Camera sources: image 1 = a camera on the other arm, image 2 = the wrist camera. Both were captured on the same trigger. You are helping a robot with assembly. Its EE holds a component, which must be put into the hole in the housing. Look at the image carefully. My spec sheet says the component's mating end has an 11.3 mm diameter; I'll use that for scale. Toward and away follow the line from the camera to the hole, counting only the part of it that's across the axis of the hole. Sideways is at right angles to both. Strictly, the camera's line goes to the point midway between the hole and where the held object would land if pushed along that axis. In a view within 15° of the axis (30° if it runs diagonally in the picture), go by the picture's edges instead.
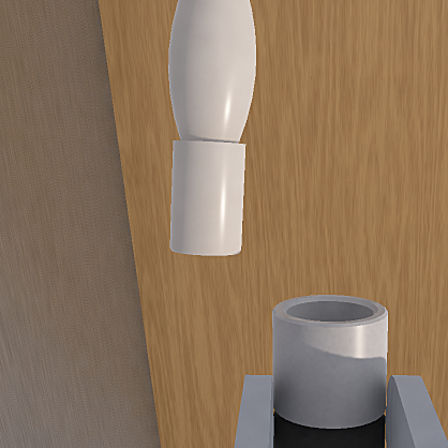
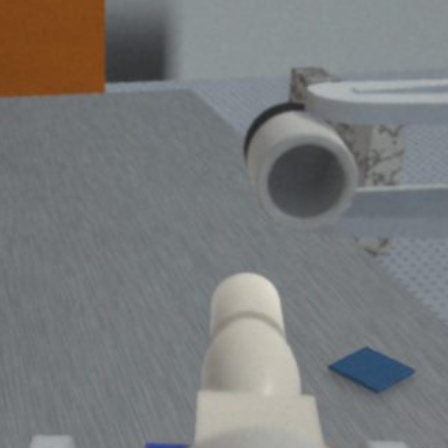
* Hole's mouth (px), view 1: [329, 308]
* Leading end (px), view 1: [205, 251]
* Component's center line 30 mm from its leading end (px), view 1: [212, 58]
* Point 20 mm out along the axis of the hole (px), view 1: [331, 172]
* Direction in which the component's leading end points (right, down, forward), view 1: [-0.05, 0.99, 0.12]
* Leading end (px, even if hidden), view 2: [245, 303]
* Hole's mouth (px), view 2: [306, 183]
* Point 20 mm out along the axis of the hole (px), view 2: [327, 224]
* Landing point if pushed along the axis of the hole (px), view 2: [241, 286]
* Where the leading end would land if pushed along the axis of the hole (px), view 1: [206, 293]
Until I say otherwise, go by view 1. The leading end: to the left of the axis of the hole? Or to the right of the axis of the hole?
Left
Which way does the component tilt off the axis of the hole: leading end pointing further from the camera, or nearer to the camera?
Nearer
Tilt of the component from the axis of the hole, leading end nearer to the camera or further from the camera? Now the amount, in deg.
Nearer, 4 deg
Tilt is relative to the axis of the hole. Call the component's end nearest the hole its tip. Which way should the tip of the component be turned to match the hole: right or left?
Right
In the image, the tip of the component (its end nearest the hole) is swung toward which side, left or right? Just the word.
left
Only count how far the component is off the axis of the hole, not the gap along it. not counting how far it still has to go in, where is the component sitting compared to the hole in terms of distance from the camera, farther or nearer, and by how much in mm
farther, 10 mm
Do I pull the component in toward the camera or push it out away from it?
Pull it in toward the camera, 10 mm.
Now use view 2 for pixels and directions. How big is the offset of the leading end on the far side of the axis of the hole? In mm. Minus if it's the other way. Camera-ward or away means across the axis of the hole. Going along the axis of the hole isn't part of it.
14
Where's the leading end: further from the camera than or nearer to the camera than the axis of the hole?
Further
